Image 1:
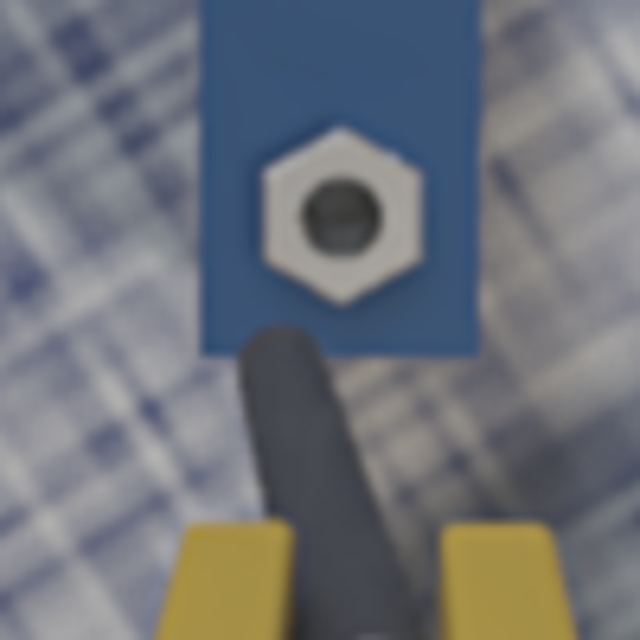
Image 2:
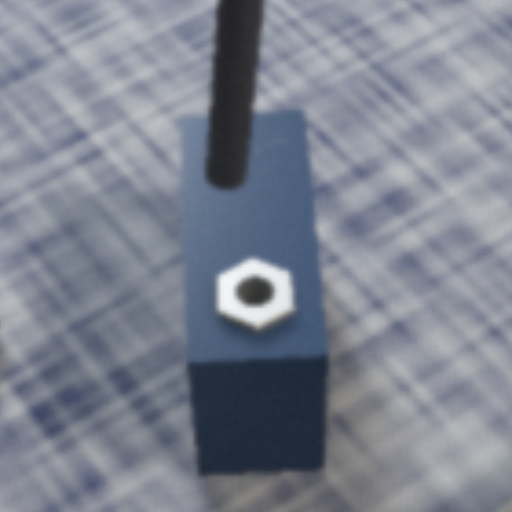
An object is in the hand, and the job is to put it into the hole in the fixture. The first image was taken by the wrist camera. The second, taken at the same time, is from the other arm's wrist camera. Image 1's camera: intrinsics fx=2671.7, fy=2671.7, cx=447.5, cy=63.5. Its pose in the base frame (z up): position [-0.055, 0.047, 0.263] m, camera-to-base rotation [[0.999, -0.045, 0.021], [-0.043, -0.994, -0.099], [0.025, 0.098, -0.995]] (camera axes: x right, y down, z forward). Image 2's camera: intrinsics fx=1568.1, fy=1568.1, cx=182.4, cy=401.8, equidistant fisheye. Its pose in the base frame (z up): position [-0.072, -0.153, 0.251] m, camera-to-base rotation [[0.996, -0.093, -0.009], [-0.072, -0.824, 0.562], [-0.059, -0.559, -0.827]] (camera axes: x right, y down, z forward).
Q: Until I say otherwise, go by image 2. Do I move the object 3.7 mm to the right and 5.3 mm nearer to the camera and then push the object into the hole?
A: Not yet. That move goes the wrong way. Tilt the object's back end 5.5 degrees to the left, pivoting on its tip. Shift the object 3.7 mm to the right and 5.3 mm further from the camera. Then push it straight in.
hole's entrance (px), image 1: (341, 218)
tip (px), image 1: (281, 368)
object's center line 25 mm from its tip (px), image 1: (305, 453)
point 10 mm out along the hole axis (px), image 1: (339, 237)
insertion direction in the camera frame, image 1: [-0.03, -0.10, 0.99]
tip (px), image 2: (226, 174)
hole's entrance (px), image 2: (254, 291)
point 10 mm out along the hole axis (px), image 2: (253, 254)
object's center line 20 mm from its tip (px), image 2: (234, 80)
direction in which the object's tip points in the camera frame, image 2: [-0.04, 0.56, 0.83]
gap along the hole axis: 35.8 mm
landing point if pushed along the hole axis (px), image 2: (233, 316)
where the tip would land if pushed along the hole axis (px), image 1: (296, 279)
